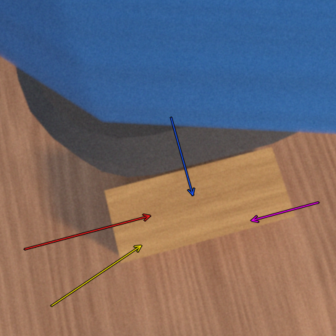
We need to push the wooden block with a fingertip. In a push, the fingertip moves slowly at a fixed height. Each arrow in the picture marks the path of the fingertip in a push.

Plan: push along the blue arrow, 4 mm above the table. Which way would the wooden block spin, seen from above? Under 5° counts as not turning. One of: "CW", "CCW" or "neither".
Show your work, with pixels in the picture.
The push goes from [171, 117] to [192, 194].
In the picture, it goes mostly down.
The center of mass is at [196, 203].
The push's line passes through the center of mass.
Pushing down, through the center of mass, slides it with almost no turn.
Answer: neither
